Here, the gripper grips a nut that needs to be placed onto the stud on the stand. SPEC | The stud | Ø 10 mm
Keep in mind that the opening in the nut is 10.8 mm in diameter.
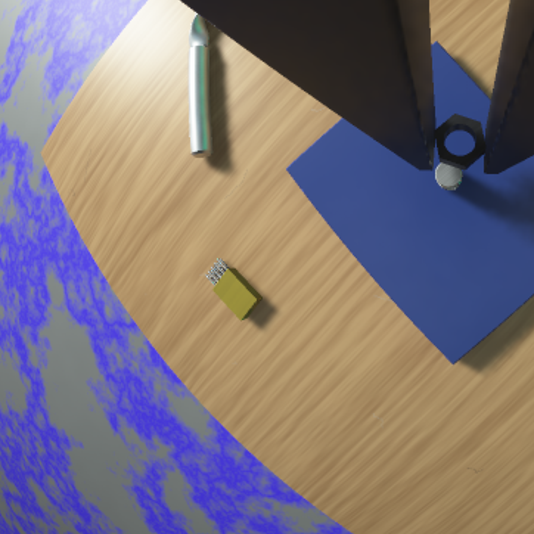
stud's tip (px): (448, 173)
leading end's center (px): (459, 145)
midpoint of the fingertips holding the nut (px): (459, 150)
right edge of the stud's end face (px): (461, 173)
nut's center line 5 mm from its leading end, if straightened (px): (459, 142)
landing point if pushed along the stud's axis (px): (459, 147)

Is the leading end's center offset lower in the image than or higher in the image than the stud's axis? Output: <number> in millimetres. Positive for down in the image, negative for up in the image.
-10
